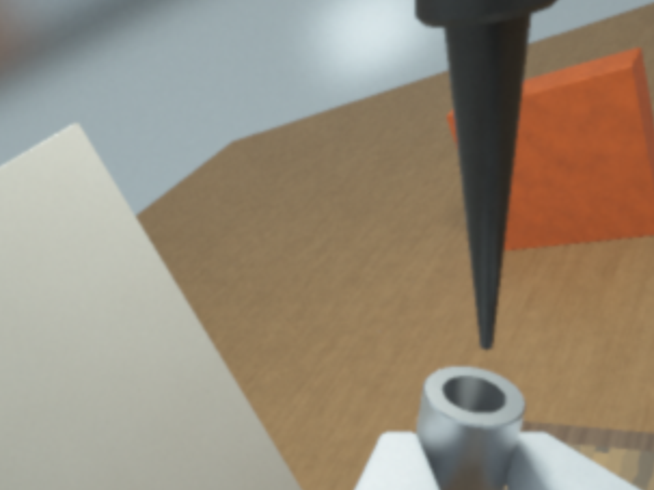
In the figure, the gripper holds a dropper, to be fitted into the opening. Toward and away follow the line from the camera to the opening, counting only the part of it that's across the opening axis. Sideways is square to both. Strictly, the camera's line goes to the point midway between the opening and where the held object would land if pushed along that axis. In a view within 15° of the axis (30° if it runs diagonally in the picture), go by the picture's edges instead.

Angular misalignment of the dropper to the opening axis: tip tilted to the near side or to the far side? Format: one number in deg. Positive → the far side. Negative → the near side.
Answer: 5
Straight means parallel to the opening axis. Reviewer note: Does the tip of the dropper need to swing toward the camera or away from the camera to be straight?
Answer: The tip needs to swing 5° toward the camera.
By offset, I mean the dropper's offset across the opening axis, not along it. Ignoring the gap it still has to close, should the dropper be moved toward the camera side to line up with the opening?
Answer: No
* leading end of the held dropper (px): (486, 346)
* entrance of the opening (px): (473, 393)
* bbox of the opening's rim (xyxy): [441, 375, 506, 413]
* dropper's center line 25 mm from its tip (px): (486, 207)
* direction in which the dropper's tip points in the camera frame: [0.18, 0.84, 0.51]
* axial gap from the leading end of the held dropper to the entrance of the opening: 13 mm
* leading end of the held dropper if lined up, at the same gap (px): (486, 335)
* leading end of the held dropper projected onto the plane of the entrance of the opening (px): (473, 406)
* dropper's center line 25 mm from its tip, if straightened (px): (517, 204)
